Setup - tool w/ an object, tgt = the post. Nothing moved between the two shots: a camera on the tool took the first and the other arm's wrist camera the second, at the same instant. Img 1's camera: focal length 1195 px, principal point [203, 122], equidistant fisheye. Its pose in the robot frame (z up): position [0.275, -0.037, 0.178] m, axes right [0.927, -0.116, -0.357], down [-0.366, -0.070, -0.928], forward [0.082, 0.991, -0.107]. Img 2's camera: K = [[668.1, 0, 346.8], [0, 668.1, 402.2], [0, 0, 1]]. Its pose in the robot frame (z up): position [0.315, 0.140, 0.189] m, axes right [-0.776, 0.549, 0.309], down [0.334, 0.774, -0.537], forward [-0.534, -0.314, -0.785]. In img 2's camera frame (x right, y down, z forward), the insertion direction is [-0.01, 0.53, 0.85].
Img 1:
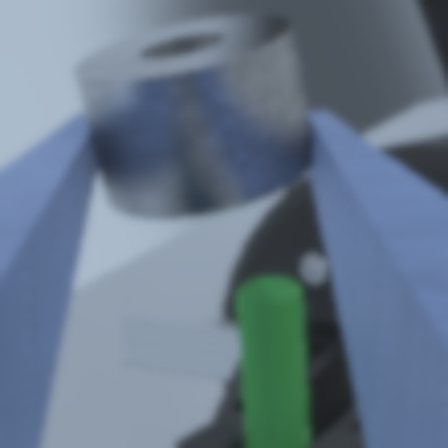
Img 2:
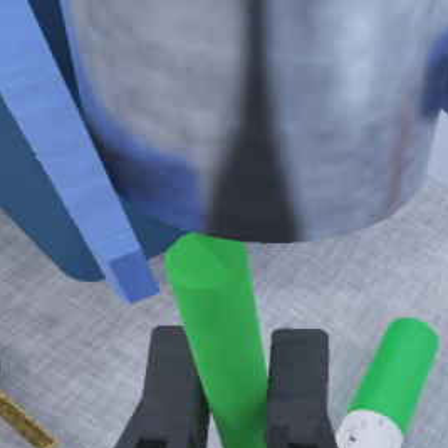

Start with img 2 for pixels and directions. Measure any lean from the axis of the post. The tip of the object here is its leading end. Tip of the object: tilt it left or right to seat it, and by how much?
Right by 6.7°
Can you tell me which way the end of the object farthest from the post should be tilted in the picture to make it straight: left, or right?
Left
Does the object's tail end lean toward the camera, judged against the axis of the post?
no
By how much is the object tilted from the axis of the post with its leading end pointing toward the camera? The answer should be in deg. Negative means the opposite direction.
+5.4
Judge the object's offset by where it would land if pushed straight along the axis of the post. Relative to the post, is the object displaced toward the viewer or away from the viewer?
Toward the viewer
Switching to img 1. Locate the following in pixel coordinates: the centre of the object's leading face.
[211, 176]
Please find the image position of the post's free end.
[268, 286]
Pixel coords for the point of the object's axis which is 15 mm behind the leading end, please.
[184, 57]
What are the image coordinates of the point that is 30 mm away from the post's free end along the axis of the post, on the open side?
[252, 37]
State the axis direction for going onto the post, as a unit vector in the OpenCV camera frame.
[0.07, 0.97, 0.22]
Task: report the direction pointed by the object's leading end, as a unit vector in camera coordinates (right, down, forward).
[0.21, 0.94, 0.28]
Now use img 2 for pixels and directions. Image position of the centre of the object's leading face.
[265, 142]
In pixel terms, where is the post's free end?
[204, 253]
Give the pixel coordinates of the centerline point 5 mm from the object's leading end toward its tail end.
[265, 78]
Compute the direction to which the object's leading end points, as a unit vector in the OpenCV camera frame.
[-0.10, 0.62, 0.77]
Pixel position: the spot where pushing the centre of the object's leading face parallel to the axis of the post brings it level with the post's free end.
[278, 260]
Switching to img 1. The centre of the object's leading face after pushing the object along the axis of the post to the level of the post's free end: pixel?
[218, 278]
